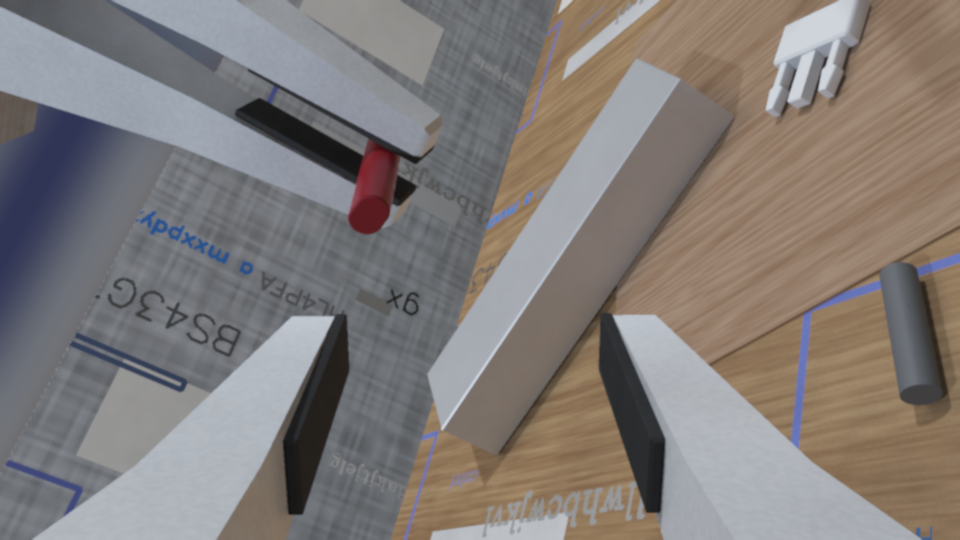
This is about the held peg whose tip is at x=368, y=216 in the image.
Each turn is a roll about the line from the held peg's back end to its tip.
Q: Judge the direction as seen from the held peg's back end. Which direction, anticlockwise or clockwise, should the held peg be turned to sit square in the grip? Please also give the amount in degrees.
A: Clockwise, 12°
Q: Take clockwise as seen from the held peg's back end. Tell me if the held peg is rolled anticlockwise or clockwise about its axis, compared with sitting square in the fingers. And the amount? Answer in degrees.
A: Anticlockwise, 12°
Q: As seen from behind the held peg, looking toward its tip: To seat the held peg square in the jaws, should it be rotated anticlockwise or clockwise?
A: Clockwise
